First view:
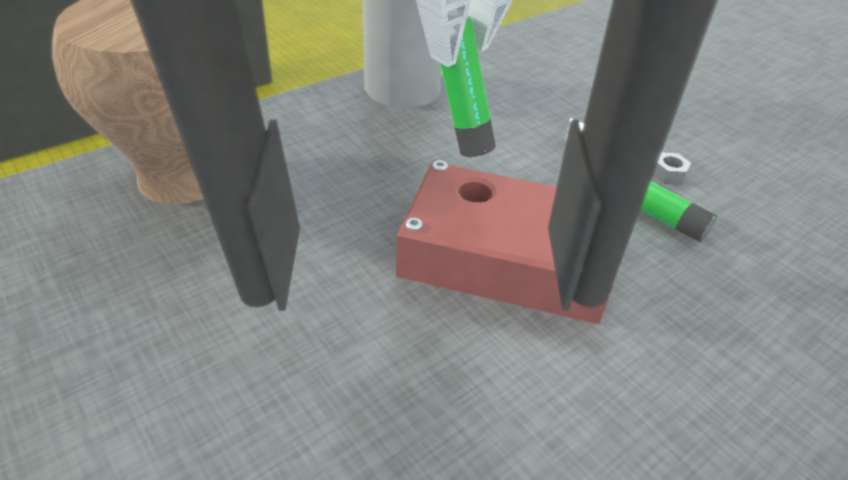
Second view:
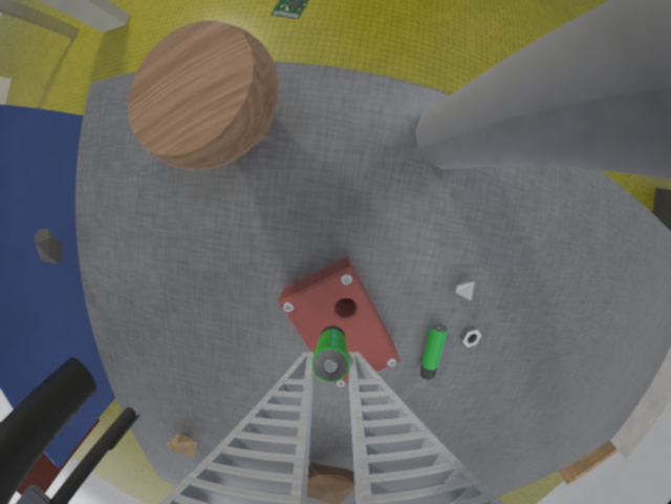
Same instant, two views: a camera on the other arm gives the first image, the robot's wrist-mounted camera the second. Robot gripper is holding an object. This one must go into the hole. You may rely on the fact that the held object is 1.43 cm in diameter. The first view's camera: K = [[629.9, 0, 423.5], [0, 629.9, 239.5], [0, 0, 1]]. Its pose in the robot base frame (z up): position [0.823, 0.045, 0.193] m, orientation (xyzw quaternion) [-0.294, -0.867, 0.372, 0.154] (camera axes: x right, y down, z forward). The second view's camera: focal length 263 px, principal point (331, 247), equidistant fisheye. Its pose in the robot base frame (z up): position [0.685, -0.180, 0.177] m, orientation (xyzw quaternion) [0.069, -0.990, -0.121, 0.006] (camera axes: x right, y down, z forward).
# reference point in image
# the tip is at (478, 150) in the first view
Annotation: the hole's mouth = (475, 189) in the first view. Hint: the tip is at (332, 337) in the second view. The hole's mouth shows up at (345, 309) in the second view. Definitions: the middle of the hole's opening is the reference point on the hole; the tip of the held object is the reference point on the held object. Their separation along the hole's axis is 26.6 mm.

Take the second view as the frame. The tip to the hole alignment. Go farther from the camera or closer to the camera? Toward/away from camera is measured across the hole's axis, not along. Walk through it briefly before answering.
The second view: tip at (332, 337), hole at (345, 309)
The first view: tip at (478, 150), hole at (475, 189)
Let g be the gap along the axis, d the offset away from the second view's camera, and s the offset to the right in the second view
s ≈ -8.6 mm
In the second view it looks 15.4 mm out along the axis: 0.46 g + 0.89 d + 0.05 s = 15.4
In the first view it looks 15.3 mm out along the axis: 0.79 g - 0.32 d + 0.52 s = 15.3
Solving: g = 26.7 mm, d = 4.0 mm
So: closer

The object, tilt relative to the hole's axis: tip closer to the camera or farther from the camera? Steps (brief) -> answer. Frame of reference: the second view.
If it were straight, the object would be seen about 33° from end-on
It's seen about 12° from end-on
Its back end leans 33 - 12 = 21° closer to the camera, so its tip points farther from the camera
So: farther
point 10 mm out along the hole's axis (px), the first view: (478, 170)
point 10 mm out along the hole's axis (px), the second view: (346, 316)
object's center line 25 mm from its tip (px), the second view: (331, 348)
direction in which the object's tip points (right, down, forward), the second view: [0.02, 0.13, 0.99]
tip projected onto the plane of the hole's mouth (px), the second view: (332, 315)
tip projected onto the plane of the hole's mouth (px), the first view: (471, 202)

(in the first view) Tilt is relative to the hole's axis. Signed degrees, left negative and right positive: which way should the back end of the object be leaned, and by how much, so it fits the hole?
+18°
